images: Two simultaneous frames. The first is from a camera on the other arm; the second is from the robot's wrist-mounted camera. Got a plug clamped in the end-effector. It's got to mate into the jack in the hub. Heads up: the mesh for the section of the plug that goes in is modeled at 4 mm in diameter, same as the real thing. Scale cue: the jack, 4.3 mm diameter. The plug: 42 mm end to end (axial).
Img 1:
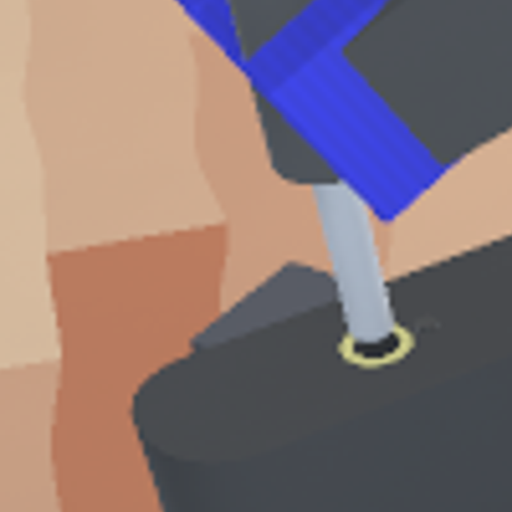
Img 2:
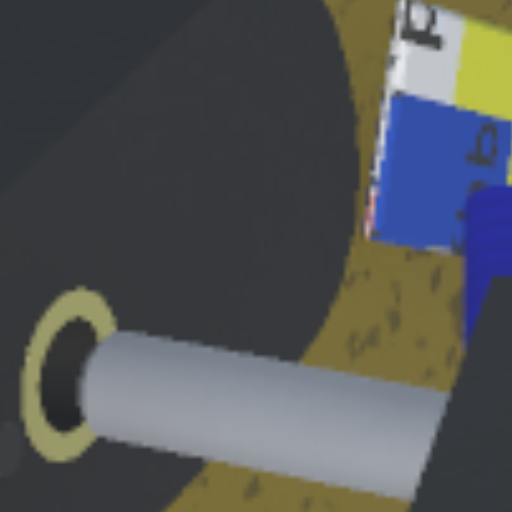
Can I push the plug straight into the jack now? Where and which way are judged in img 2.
Yes. It's lined up and straight, so slide it straight in.
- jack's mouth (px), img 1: [376, 344]
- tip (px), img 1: [373, 334]
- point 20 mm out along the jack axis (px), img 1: [331, 151]
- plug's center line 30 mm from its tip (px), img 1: [297, 26]
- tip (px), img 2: [98, 380]
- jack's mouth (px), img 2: [70, 375]
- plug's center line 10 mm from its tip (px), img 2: [337, 428]
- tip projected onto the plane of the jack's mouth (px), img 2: [71, 376]
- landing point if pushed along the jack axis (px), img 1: [375, 344]
